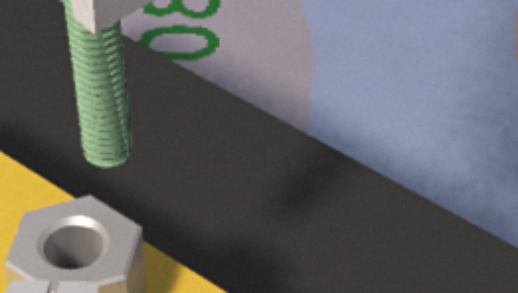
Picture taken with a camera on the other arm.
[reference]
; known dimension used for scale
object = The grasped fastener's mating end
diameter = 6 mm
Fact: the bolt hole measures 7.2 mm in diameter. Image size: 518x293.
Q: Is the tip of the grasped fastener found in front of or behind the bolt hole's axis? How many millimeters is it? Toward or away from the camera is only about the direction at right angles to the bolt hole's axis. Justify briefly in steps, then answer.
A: Bottom at (108, 150), bolt hole at (73, 242)
Gap along the axis ≈ 7.2 mm
Pushed straight in, it lands at (112, 193)
Its miss has a component of 44.2 px away from the viewer
Scale that way ≈ 5.97 px/mm
Offset = 44.2 / 5.97 = 7.4 mm
So: Behind, 7.4 mm

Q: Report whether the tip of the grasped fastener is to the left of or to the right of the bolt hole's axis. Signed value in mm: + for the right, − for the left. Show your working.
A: Bottom at (108, 150), bolt hole at (73, 242)
Gap along the axis ≈ 7.2 mm
Pushed straight in, it lands at (112, 193)
Its miss has a component of 44.1 px to the right
Scale that way ≈ 8.43 px/mm
Offset = 44.1 / 8.43 = 5.2 mm
So: +5.2

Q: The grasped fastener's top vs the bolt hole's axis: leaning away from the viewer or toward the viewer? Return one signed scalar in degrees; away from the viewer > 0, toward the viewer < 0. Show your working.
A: Bottom at (108, 150)
10 mm back along its center line: (101, 88)
If it were straight, that would be at (102, 86)
The difference has a component of 2.5 px toward the viewer
At about 5.74 px/mm, that's 2.5 / 5.74 = 0.4 mm
Its top leans asin(0.4 / 10) = 2° that way, so its bottom points away from the viewer
So: -2
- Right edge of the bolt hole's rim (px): (103, 239)
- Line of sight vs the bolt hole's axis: 44°
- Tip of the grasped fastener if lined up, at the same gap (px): (67, 199)
